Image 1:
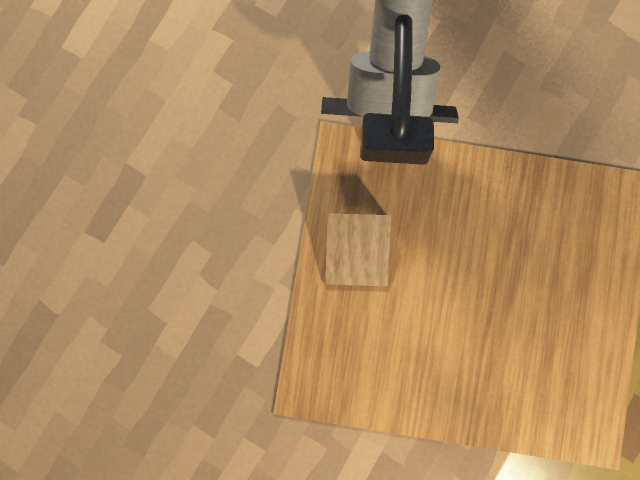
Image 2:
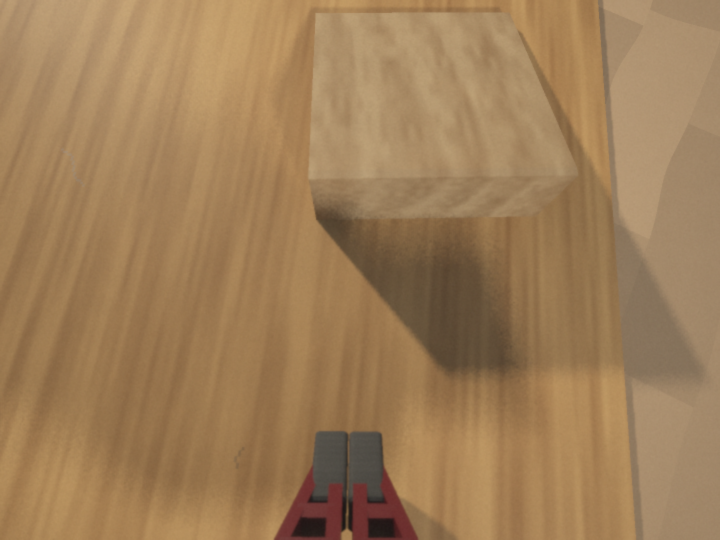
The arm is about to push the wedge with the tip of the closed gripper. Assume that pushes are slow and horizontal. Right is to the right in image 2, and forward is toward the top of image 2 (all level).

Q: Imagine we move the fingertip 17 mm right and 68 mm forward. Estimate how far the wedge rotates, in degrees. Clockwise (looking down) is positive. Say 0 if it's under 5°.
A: 0
